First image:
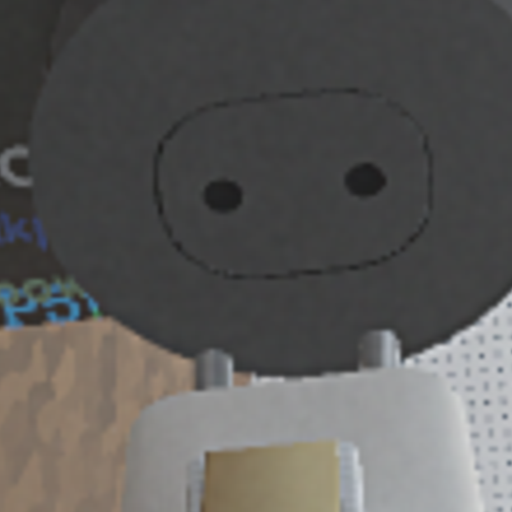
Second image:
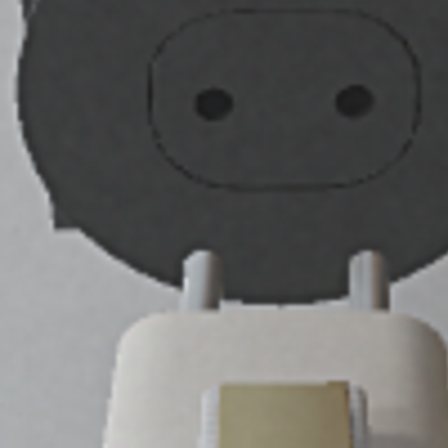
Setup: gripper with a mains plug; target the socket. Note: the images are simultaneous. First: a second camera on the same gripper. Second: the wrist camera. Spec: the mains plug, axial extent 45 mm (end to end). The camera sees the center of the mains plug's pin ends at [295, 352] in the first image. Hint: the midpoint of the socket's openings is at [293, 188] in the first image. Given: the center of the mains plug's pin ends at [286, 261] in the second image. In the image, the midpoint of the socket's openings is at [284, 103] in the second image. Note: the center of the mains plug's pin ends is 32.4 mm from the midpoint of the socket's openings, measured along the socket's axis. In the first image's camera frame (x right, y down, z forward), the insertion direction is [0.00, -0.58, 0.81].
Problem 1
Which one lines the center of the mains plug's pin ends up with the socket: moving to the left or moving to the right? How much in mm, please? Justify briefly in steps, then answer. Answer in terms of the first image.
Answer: Leading end at [295, 352], socket at [293, 188]
Gap along the axis ≈ 32.4 mm
Pushed straight in, it lands at [293, 187]
Its miss has a component of 0.2 px to the left
Scale that way ≈ 7.57 px/mm
Offset = 0.2 / 7.57 = 0.0 mm
So: 0.0 mm
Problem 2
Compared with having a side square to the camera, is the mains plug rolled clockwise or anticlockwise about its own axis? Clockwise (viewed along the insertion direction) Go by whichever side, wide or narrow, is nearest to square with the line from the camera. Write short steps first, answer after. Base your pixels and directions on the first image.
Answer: Across its leading end, its midline runs from [194, 364] to [396, 339]
Square to the camera, that would run from [193, 357] to [397, 347]
So it's rolled about 5° anticlockwise
So: anticlockwise
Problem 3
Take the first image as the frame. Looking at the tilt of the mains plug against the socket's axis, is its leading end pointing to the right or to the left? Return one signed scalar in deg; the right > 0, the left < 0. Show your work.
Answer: Leading end at [295, 352]
10 mm back along its center line: [298, 409]
If it were straight, that would be at [296, 414]
The difference has a component of 2.1 px to the right
At about 9.24 px/mm, that's 2.1 / 9.24 = 0.2 mm
Its rear end leans asin(0.2 / 10) = 1° that way, so its leading end points to the left
So: -1
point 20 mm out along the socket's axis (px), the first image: [294, 284]
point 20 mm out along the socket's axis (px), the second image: [285, 194]
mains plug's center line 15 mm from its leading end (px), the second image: [284, 359]
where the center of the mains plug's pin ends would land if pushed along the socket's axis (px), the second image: [284, 105]
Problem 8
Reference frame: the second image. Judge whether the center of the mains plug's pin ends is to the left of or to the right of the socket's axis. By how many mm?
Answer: 0.0 mm
